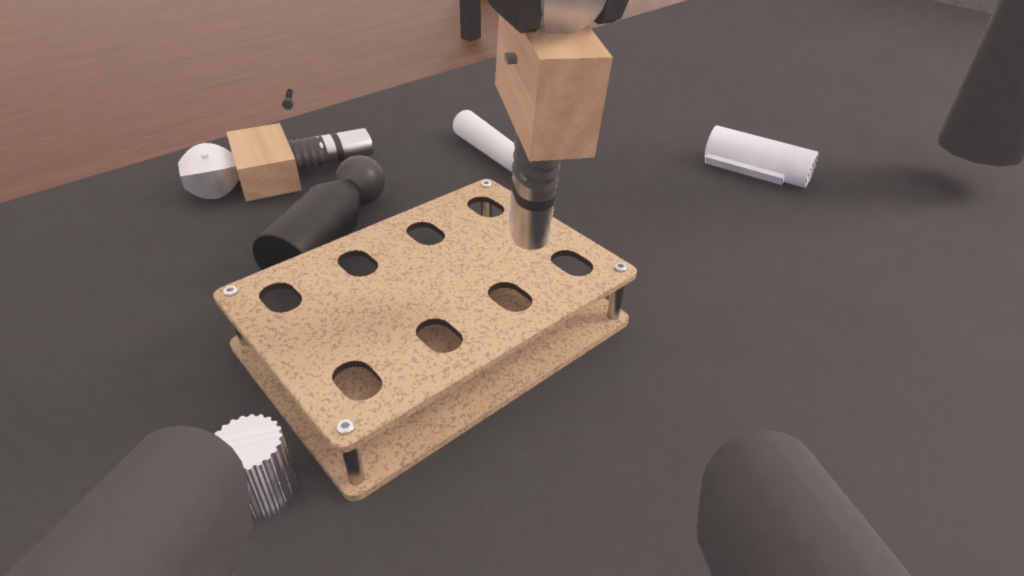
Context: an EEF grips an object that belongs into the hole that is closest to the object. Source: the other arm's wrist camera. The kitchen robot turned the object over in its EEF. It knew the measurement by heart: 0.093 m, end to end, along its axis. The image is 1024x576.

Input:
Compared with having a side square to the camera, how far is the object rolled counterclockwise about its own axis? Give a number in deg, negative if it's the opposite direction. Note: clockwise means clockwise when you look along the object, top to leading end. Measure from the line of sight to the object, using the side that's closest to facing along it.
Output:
+17.9
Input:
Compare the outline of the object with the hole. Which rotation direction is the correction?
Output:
Counterclockwise
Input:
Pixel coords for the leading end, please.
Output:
[528, 233]
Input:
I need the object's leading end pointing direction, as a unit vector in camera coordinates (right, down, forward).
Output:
[-0.07, 0.73, 0.68]
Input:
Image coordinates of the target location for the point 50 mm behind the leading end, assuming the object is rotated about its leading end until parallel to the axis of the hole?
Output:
[534, 81]
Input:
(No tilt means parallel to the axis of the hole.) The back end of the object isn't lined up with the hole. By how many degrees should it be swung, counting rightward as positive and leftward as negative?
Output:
-3.3°
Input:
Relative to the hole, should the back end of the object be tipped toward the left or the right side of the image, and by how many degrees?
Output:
Toward the left side, 3.3 degrees
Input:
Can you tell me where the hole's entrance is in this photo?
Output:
[510, 296]
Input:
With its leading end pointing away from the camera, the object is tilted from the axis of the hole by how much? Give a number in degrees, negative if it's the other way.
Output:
+3.7
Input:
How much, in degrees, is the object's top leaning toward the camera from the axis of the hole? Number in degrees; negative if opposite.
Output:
+3.7
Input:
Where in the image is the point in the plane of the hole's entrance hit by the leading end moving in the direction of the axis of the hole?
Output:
[525, 301]
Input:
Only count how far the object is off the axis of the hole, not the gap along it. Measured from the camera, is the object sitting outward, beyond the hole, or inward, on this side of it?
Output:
Inward
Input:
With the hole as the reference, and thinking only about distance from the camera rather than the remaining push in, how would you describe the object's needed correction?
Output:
Further from the camera
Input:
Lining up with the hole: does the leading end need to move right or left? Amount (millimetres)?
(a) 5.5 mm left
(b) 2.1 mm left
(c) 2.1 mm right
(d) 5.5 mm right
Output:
a
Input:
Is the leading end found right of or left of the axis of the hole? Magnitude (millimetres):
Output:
right, 5.5 mm
